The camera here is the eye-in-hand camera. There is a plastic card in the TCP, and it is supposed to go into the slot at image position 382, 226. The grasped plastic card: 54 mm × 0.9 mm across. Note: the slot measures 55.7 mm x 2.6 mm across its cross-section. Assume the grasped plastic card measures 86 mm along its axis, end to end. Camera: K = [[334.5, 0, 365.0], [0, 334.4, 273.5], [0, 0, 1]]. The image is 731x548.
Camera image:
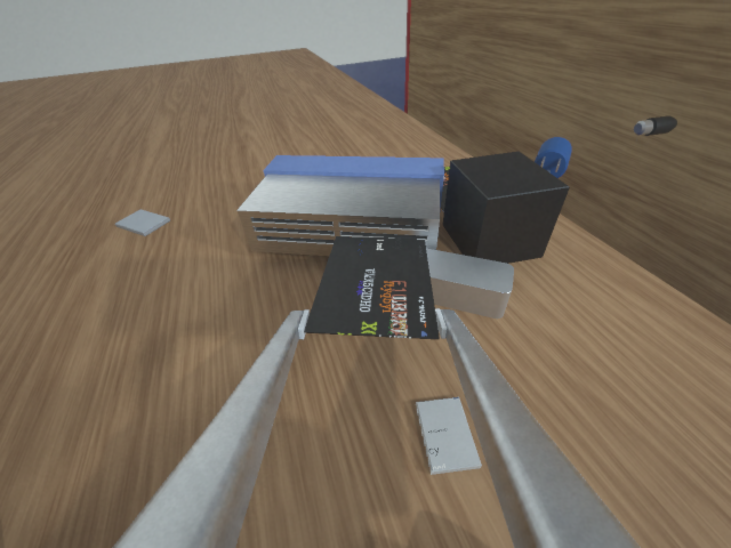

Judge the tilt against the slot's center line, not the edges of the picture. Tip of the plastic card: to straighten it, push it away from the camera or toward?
Toward
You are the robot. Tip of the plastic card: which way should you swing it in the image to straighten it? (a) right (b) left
a
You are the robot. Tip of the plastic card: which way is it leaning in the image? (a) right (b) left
b
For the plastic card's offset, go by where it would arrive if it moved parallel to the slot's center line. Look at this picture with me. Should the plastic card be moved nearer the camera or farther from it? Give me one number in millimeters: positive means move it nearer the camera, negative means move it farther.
+2.7 mm
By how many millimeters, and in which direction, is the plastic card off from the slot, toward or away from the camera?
2.7 mm away from the camera
